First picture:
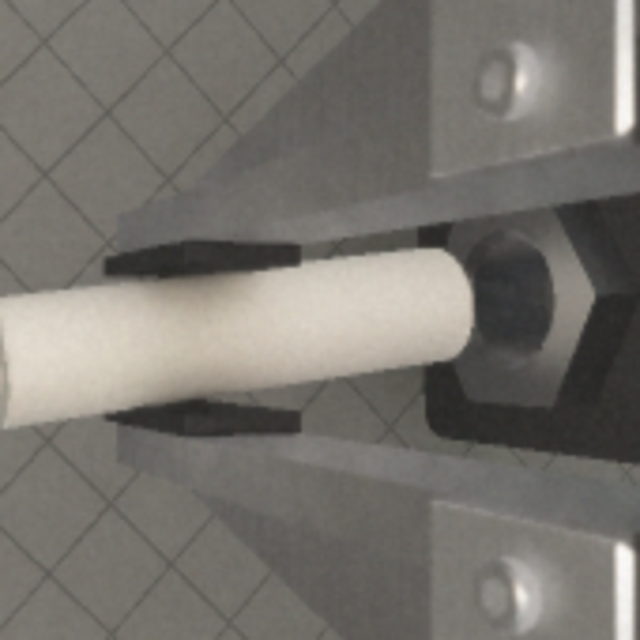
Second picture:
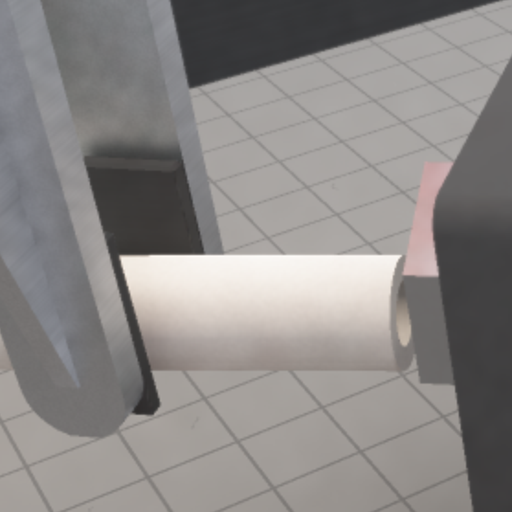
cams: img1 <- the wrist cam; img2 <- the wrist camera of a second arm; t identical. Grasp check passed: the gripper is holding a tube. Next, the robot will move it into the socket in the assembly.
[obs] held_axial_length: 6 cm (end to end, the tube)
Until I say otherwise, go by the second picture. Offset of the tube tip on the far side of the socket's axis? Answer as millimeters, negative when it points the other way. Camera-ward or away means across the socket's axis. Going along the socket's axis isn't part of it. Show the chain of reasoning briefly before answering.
The second picture: tip at [404, 313], socket at [440, 271]
The first picture: tip at [435, 304], socket at [503, 299]
Let g be the gap along the axis, d the offset away from the second picture's camera, and s the offset downward in the second picture
s ≈ 5.5 mm
In the second picture it looks 4.4 mm out along the axis: 0.96 g - 0.28 d = 4.4
In the first picture it looks 0.2 mm across the axis (down is positive): -0.84 d + 0.55 s = 0.2
Solving: g = 5.6 mm, d = 3.4 mm
Final answer: 3.4
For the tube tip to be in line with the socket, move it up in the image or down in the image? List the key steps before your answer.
Tip at [404, 313], socket at [440, 271]
Gap along the axis ≈ 5.5 mm
Pushed straight in, it lands at [446, 314]
Its miss has a component of 43.3 px down in the image
Scale that way ≈ 7.91 px/mm
Offset = 43.3 / 7.91 = 5.5 mm
Final answer: up
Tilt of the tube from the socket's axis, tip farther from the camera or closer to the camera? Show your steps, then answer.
Tip at [404, 313]
30 mm back along its center line: [176, 313]
If it were straight, that would be at [182, 303]
The difference has a component of 6.5 px closer to the camera
At about 3.49 px/mm, that's 6.5 / 3.49 = 1.9 mm
Its back end leans asin(1.9 / 30) = 4° that way, so its tip points farther from the camera
Final answer: farther
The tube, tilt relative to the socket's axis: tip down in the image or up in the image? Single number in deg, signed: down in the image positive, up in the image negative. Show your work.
Tip at [404, 313]
30 mm back along its center line: [176, 313]
If it were straight, that would be at [182, 303]
The difference has a component of 9.4 px down in the image
At about 7.69 px/mm, that's 9.4 / 7.69 = 1.2 mm
Its back end leans asin(1.2 / 30) = 2° that way, so its tip points up in the image
Final answer: -2
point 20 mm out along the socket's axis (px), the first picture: [367, 305]
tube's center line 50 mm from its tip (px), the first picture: [75, 352]
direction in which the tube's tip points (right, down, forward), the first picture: [0.94, -0.12, 0.31]
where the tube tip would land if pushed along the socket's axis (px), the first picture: [470, 302]
